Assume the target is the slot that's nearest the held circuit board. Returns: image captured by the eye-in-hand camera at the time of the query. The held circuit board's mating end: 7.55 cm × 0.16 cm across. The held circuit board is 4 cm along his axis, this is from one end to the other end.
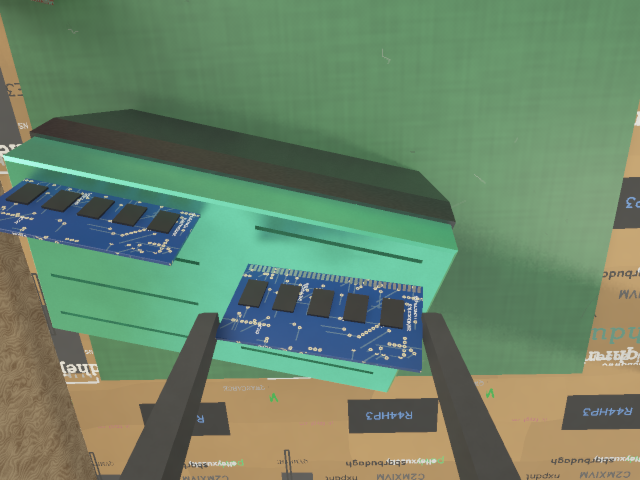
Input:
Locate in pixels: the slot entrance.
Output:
(339, 244)
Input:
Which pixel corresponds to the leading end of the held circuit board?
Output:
(332, 275)
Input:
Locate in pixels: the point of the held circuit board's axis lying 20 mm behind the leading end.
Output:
(323, 311)
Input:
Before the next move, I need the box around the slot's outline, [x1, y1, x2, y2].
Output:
[257, 226, 420, 263]
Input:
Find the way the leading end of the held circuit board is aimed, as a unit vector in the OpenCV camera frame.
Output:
[0.20, -0.64, 0.74]
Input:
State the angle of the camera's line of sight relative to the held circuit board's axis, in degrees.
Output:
46.6
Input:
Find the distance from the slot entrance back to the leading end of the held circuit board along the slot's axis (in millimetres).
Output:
13
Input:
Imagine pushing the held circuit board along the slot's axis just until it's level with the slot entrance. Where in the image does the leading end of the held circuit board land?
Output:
(334, 256)
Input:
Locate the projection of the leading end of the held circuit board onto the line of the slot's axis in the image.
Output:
(337, 263)
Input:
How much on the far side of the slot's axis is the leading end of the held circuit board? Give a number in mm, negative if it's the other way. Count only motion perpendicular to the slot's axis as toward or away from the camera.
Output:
7
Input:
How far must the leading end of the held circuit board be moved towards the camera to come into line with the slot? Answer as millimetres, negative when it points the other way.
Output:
7
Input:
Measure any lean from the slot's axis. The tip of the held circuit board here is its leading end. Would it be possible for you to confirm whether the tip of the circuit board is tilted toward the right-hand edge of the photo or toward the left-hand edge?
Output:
It is tilted toward the right-hand edge.
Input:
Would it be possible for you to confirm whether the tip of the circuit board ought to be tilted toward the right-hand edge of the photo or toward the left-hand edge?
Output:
It ought to be tilted toward the left-hand edge.
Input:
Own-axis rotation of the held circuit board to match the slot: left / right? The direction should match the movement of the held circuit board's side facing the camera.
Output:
Right
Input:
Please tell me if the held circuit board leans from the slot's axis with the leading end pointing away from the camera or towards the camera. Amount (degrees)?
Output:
5.3° towards
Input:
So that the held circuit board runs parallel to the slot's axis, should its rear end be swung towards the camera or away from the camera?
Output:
Towards
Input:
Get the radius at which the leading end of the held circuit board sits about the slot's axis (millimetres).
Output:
7
